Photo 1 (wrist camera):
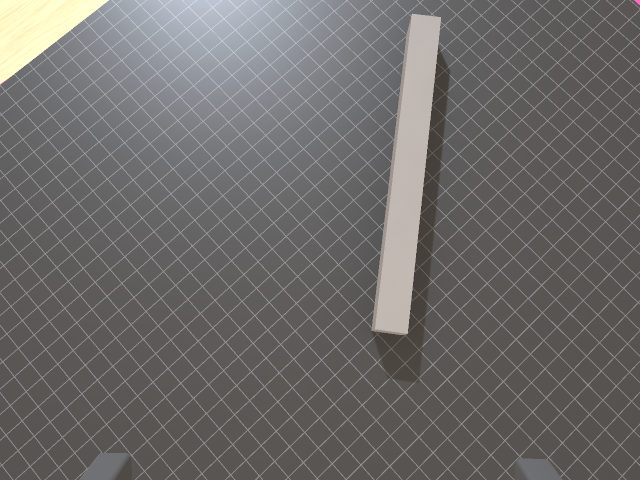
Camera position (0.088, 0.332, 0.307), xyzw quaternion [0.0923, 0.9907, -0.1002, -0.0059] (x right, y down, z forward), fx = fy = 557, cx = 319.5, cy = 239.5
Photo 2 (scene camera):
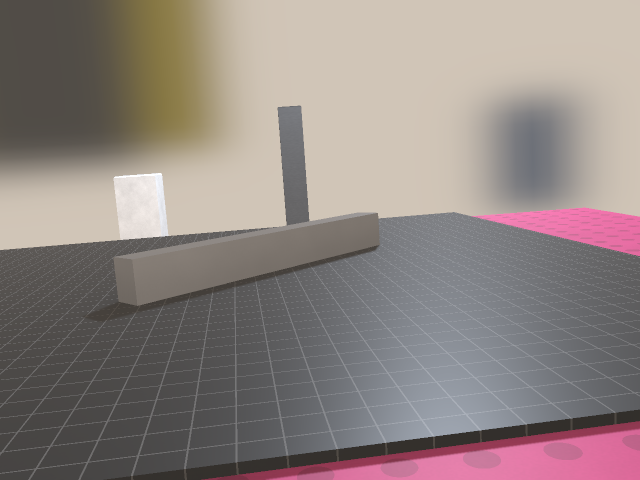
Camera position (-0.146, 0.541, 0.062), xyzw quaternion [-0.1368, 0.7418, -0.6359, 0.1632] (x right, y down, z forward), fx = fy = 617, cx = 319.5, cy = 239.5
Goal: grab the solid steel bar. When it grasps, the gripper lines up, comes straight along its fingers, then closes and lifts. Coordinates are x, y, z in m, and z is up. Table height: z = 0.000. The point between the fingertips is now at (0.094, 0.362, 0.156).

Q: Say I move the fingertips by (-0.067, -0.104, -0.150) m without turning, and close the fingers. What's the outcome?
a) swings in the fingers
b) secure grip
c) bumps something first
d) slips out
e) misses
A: b
